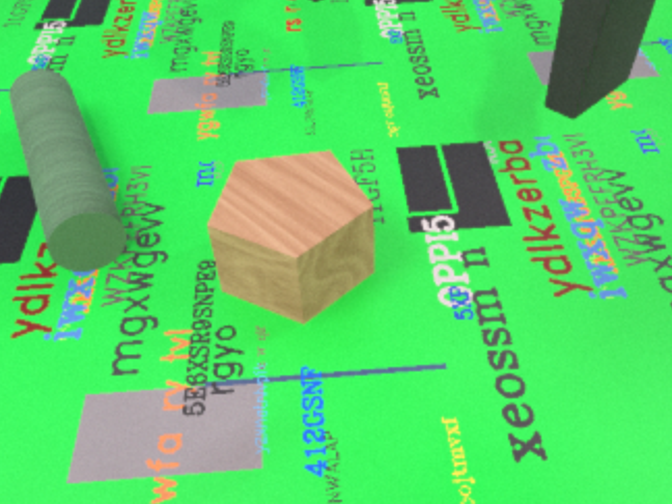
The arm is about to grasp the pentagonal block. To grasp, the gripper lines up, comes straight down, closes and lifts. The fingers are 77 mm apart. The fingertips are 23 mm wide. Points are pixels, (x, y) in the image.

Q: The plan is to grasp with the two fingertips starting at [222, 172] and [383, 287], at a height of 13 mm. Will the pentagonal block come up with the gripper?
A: Yes.
